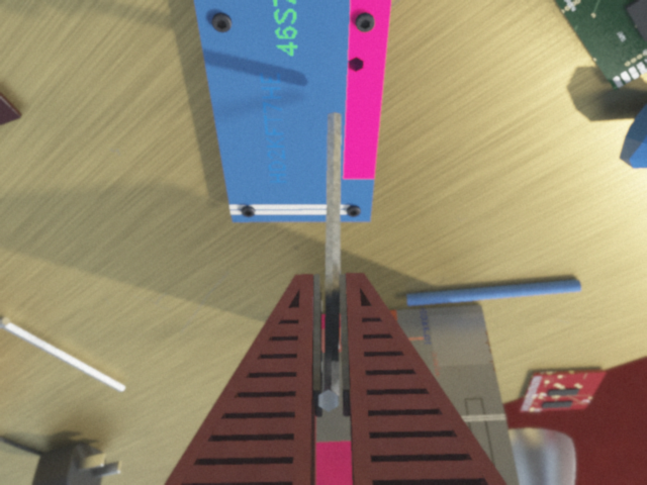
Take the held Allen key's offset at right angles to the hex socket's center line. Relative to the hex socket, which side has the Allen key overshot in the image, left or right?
Left
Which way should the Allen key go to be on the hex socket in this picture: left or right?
right
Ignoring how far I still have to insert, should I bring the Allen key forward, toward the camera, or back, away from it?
I should bring it forward.
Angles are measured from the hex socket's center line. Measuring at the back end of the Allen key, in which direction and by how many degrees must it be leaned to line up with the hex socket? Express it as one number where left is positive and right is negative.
-3°
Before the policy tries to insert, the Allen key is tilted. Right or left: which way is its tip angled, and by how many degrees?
Right, 3 degrees
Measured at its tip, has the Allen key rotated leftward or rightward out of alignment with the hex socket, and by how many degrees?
Rightward, 3°
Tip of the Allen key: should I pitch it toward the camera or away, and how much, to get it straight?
Away, 25°
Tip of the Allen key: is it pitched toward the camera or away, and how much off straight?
Toward, 25°
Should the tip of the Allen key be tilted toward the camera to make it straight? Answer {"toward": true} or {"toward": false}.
{"toward": false}
